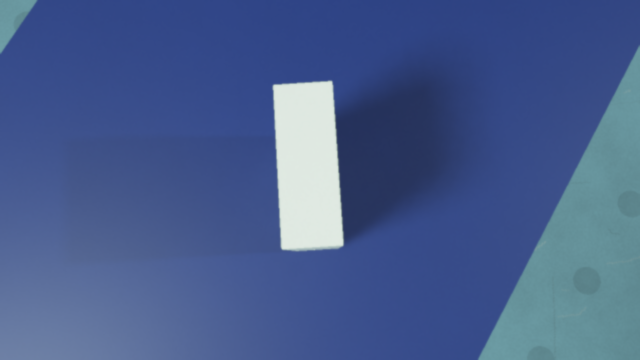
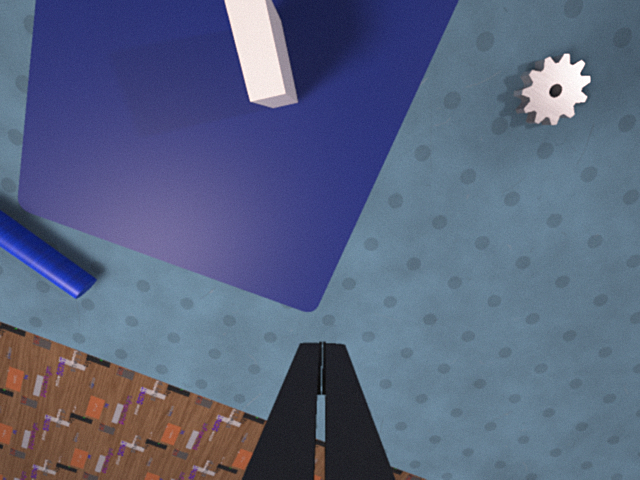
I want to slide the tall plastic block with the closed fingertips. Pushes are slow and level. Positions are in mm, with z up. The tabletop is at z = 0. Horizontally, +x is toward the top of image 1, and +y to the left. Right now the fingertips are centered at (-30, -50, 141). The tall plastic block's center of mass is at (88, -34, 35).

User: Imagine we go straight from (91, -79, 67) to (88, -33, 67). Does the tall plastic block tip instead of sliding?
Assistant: Yes.
